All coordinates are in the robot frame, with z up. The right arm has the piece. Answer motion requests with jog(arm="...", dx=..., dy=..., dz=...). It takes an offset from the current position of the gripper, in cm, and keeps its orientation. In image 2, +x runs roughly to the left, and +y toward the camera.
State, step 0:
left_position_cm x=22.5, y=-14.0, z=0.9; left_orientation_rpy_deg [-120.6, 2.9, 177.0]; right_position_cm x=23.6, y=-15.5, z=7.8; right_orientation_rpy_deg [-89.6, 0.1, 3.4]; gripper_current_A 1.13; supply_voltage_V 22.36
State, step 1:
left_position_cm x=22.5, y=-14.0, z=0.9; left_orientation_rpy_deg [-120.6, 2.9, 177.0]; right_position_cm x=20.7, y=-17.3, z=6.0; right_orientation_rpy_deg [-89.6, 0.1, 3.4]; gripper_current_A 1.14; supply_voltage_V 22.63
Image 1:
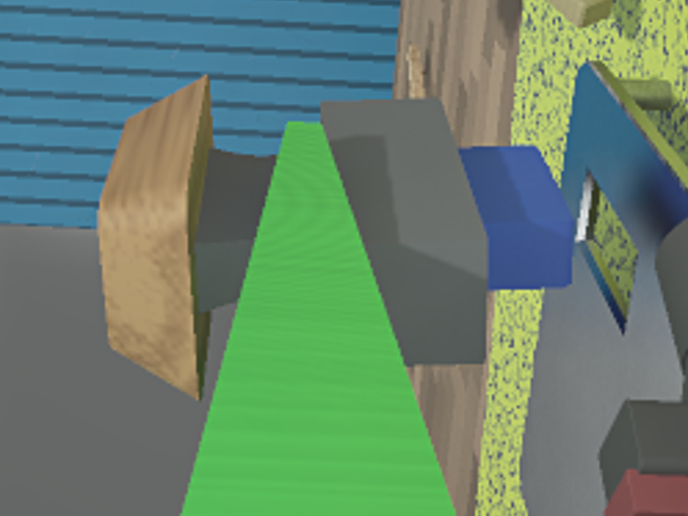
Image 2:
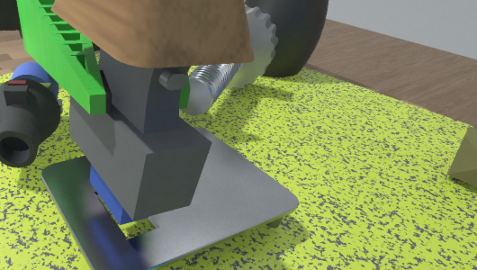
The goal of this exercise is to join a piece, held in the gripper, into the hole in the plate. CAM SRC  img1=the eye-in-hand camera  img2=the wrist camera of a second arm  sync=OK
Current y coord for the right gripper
-17.3
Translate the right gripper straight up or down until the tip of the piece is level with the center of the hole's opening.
jog(arm="right", dx=0.0, dy=0.0, dz=-0.8)
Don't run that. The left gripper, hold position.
jog(arm="left", dx=0.0, dy=0.0, dz=0.0)
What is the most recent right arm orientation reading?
[-89.6, 0.1, 3.4]
